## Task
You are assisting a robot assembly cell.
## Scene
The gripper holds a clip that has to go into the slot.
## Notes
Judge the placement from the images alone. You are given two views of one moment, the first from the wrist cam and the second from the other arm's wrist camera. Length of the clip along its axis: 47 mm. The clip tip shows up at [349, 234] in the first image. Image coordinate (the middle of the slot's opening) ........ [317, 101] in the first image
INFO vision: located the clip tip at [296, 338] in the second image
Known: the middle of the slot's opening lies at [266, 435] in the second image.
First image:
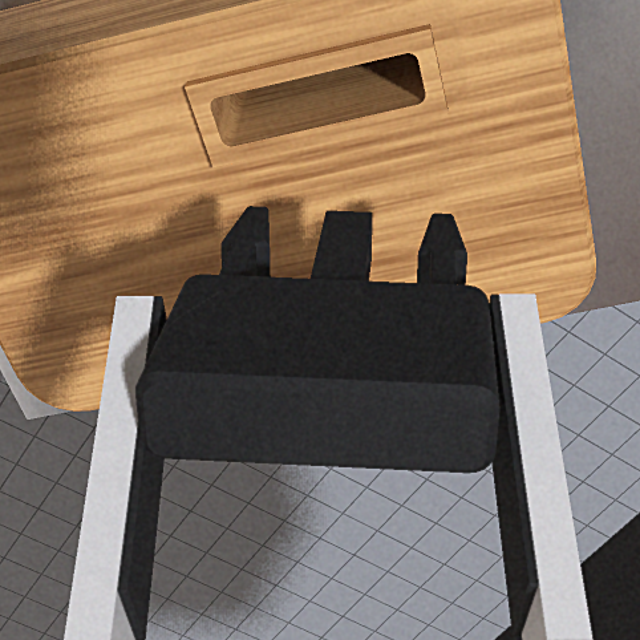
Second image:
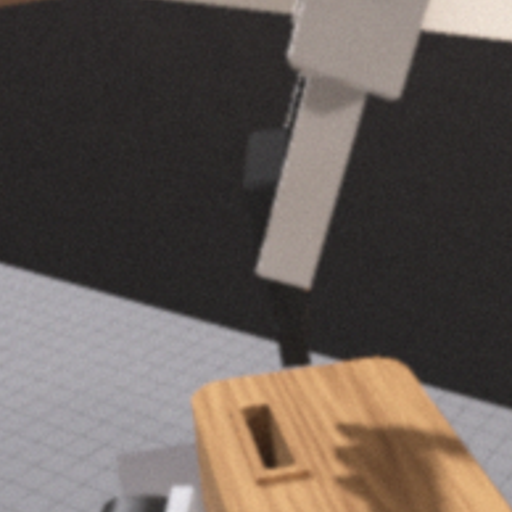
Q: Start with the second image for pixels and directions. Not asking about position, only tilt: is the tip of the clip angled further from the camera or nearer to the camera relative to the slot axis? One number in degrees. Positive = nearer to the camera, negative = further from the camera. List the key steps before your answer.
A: Tip at [296, 338]
30 mm back along its center line: [278, 227]
If it were straight, that would be at [291, 224]
The difference has a component of 2.0 px nearer to the camera
At about 1.52 px/mm, that's 2.0 / 1.52 = 1.3 mm
Its rear end leans asin(1.3 / 30) = 2° that way, so its tip points further from the camera
Answer: -2

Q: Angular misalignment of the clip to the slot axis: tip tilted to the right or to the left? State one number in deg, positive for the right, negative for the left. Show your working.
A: Tip at [296, 338]
30 mm back along its center line: [278, 227]
If it were straight, that would be at [291, 224]
The difference has a component of 13.2 px to the left
At about 4.29 px/mm, that's 13.2 / 4.29 = 3.1 mm
Its rear end leans asin(3.1 / 30) = 6° that way, so its tip points to the right
Answer: 6

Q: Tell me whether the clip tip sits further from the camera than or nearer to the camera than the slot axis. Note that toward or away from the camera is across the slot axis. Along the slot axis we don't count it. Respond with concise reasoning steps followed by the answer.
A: The second image: tip at [296, 338], slot at [266, 435]
The first image: tip at [349, 234], slot at [317, 101]
Let g be the gap along the axis, d the offset away from the second image's camera, and s the offset to the right in the second image
s ≈ 8.9 mm
In the second image it looks 23.8 mm out along the axis: 0.85 g + 0.53 d - 0.01 s = 23.8
In the first image it looks 6.3 mm across the axis (right is positive): 0.99 d + 0.17 s = 6.3
Solving: g = 25.1 mm, d = 4.8 mm
Answer: Further

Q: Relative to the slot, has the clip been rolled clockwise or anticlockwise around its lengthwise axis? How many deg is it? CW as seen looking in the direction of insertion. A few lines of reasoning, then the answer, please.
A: Across its tip, its midline runs from [282, 340] to [310, 337]
Matched to the slot, that would run from [283, 341] to [310, 335]
So it's rolled about 15° clockwise
Answer: Clockwise, 15°

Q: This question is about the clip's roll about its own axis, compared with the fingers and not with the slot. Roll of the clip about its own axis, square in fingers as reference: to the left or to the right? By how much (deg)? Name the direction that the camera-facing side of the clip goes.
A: 0°
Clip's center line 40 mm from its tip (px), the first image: [322, 388]
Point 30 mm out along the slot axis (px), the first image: [306, 191]
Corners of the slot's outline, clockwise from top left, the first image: [207, 99], [416, 51], [427, 102], [224, 148]
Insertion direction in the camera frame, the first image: [0.01, -0.57, 0.82]
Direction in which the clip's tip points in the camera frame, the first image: [0.05, -0.48, 0.87]
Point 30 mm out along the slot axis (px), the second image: [260, 331]
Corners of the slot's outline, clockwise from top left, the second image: [239, 407], [268, 403], [296, 465], [265, 470]
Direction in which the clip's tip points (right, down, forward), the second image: [0.08, 0.81, 0.59]
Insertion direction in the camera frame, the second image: [-0.02, 0.84, 0.54]
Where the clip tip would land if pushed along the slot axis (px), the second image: [300, 423]
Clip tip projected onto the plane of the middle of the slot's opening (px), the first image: [352, 155]
